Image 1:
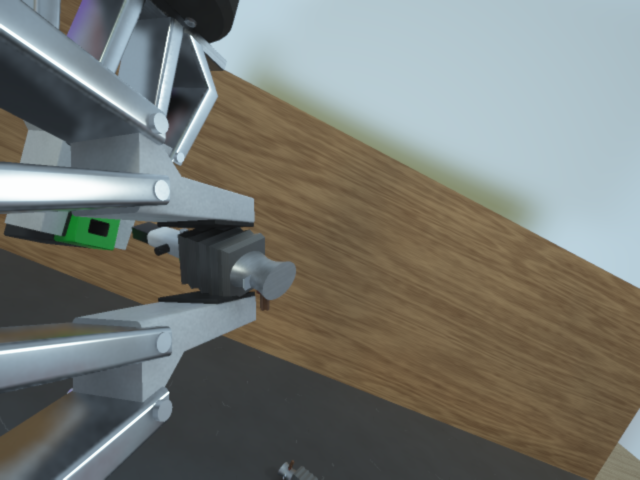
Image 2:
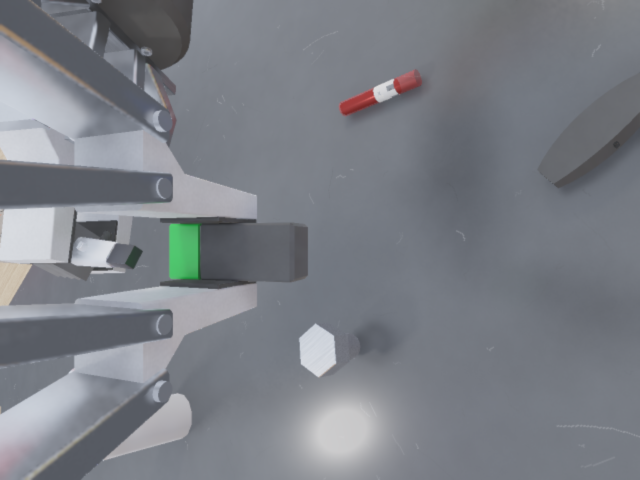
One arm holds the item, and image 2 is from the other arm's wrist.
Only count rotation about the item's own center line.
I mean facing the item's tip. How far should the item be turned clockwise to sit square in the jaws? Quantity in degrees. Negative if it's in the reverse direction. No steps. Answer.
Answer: -18

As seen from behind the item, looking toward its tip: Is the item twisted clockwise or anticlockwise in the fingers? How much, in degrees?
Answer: anticlockwise, 18°

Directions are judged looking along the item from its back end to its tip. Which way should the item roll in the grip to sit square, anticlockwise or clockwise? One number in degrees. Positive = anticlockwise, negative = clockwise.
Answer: -18

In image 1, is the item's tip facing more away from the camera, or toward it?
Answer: away

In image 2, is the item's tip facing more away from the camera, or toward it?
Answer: toward

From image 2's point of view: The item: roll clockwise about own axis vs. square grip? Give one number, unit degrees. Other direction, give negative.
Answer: 18
